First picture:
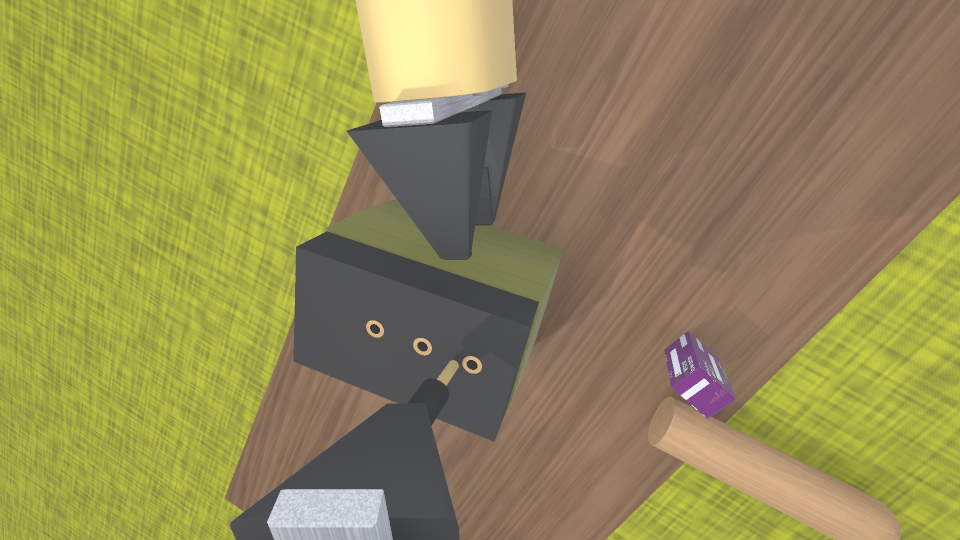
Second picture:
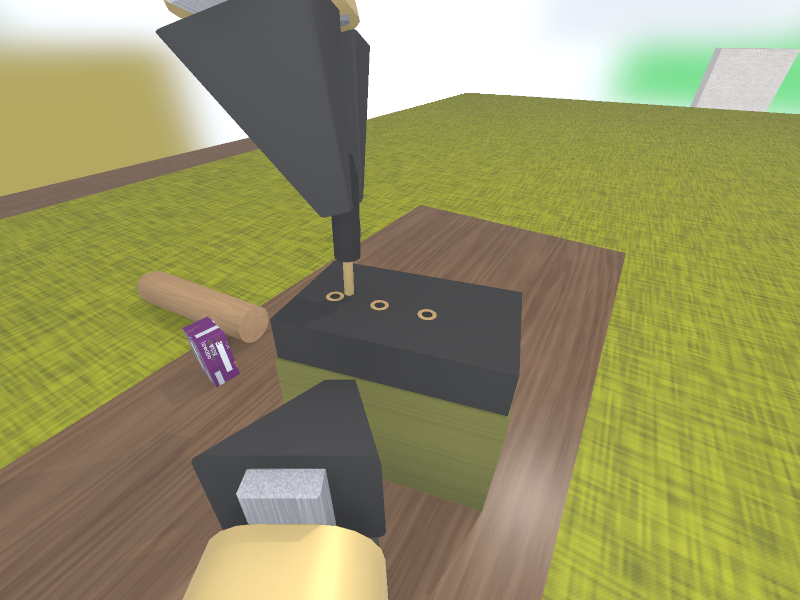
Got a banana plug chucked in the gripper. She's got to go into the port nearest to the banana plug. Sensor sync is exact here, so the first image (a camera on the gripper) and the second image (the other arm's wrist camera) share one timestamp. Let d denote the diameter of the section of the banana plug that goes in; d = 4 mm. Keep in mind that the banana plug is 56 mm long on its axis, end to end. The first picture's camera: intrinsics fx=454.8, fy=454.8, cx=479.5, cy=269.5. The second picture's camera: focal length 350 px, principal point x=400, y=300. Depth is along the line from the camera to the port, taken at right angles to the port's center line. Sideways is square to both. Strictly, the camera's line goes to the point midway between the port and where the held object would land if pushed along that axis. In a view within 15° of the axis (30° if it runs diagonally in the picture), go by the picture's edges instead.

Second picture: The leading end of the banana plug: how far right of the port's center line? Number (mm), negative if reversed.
+6.0

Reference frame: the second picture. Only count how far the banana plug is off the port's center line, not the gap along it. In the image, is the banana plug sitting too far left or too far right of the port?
Right

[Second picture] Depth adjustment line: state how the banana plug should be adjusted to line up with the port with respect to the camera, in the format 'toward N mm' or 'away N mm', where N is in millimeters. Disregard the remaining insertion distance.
away 2.0 mm

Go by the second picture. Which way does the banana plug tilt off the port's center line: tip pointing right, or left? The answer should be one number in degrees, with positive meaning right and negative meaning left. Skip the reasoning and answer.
0

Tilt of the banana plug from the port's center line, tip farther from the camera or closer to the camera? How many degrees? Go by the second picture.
2° farther

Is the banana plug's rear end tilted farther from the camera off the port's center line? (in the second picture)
no
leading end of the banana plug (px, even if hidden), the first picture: x=454, y=364
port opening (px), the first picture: x=472, y=364
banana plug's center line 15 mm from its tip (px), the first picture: x=438, y=386
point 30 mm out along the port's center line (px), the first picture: x=442, y=418
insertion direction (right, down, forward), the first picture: [0.30, -0.37, 0.88]
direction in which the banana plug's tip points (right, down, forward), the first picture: [0.31, -0.34, 0.89]
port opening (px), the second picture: x=335, y=296
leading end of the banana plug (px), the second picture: x=349, y=294
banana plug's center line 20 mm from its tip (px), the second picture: x=347, y=251
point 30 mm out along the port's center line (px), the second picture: x=329, y=229
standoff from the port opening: 1.9 mm
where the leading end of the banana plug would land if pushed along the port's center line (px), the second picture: x=349, y=297
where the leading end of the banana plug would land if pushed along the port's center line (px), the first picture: x=456, y=361
